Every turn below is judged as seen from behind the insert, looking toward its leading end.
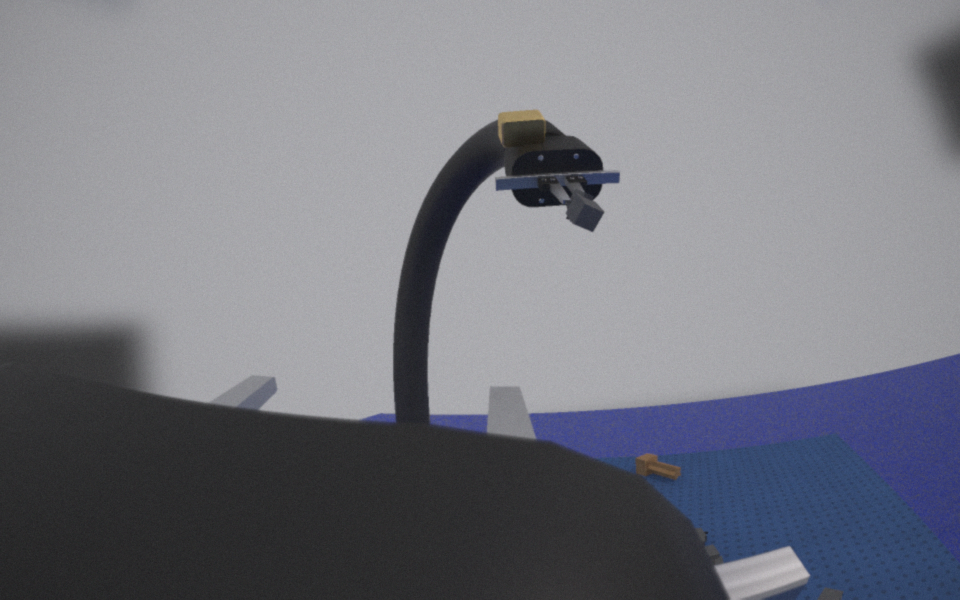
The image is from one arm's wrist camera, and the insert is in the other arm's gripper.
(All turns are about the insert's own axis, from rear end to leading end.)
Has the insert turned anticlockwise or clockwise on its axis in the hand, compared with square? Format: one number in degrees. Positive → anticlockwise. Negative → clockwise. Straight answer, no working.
28
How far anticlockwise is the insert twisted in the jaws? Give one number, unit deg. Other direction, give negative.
28
